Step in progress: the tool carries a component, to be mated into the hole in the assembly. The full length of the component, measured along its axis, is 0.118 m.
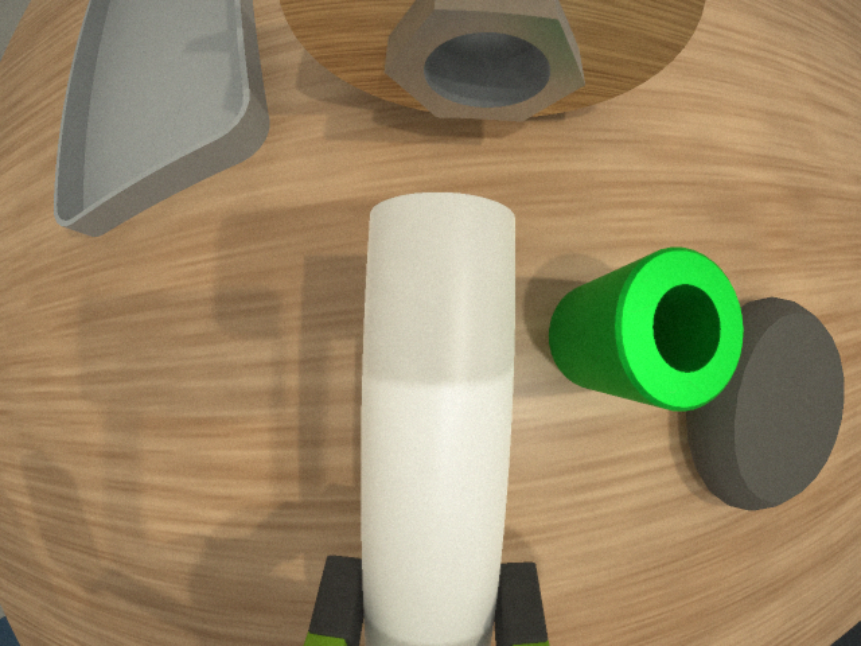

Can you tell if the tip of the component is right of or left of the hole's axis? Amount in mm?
left, 10.4 mm

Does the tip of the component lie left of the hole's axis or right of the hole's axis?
left

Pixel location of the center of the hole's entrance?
[487, 74]

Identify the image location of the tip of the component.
[442, 218]

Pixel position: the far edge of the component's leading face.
[445, 238]

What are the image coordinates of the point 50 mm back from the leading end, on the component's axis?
[435, 450]

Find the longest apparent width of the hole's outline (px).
126 px

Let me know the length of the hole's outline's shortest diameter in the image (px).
75 px

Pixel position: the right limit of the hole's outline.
[549, 77]

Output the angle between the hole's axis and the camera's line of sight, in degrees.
51 degrees

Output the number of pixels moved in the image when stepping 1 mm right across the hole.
3.9

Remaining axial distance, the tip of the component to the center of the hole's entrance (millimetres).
40.7 mm

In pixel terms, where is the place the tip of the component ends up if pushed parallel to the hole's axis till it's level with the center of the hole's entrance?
[445, 72]

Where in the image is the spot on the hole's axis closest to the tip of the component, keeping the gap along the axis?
[490, 220]

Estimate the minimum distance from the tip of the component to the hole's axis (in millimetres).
10.5 mm
